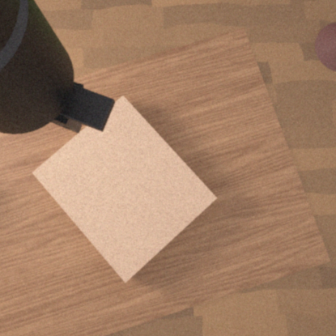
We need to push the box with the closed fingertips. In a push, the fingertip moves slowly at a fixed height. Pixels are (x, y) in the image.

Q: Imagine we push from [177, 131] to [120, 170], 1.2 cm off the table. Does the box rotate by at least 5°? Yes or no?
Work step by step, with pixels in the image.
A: In the image, it goes mostly left.
The center of mass is at [125, 186].
The push's line passes above the center of mass.
Pushing left, above the center of mass, turns it counterclockwise.
Answer: Yes
